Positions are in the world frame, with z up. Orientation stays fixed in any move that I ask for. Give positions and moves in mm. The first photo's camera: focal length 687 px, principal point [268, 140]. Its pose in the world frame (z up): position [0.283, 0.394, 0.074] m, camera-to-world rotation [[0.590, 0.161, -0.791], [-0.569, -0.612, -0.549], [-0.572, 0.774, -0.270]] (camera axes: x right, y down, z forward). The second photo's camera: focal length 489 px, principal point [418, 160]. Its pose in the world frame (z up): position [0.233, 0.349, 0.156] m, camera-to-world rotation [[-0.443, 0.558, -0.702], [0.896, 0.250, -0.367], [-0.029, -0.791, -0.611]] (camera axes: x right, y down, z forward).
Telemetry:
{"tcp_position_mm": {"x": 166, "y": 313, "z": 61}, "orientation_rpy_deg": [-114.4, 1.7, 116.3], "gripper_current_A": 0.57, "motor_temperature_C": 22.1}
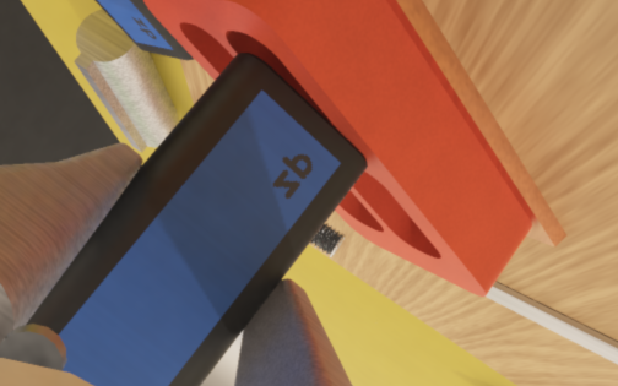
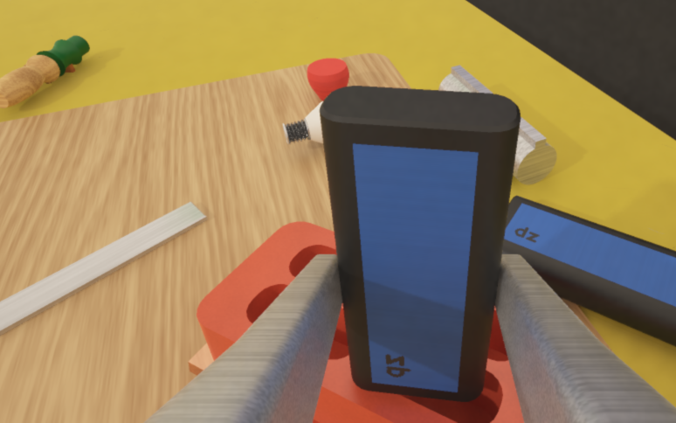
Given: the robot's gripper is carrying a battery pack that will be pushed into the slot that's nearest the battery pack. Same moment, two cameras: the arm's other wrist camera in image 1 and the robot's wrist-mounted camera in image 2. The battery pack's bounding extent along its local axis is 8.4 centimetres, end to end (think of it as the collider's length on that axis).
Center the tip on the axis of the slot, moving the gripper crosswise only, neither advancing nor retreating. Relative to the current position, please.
{"x": -1, "y": 4, "z": 0}
